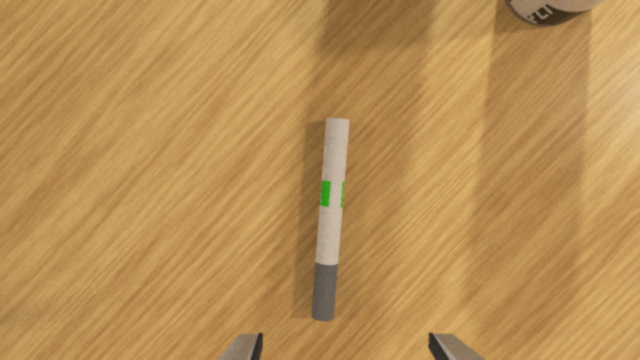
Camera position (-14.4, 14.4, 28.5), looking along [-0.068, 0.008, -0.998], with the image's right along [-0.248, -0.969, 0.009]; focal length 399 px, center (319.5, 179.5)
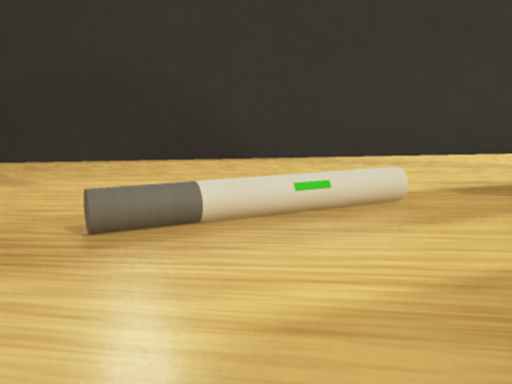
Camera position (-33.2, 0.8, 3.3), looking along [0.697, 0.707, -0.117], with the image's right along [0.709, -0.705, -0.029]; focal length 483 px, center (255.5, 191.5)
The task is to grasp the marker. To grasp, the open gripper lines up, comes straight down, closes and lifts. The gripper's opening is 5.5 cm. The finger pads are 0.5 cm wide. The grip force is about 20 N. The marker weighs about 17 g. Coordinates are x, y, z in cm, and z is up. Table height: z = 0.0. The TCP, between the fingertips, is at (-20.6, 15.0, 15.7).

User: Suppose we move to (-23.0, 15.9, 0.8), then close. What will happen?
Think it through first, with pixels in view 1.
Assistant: Open fingertips: (287, 275) and (365, 275)
Their height above the table: 0.8 cm
Way in: clear.
The fingers overlap it by 0.8 cm from their tips.
Width at the pads: 1.5 cm
Once gripped, the pads press on it about 5° from head-on.
Weight: about 17 g
Center of mass: (330, 220), 4.0 cm horizontally from the middle of where it's gripped
The pads can hold that.
Answer: It's held firmly, and lifts cleanly.

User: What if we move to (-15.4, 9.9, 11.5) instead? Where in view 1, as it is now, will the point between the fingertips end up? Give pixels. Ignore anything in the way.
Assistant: (422, 150)

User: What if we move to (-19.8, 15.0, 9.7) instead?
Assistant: (332, 266)

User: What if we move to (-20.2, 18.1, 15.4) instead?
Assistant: (253, 348)
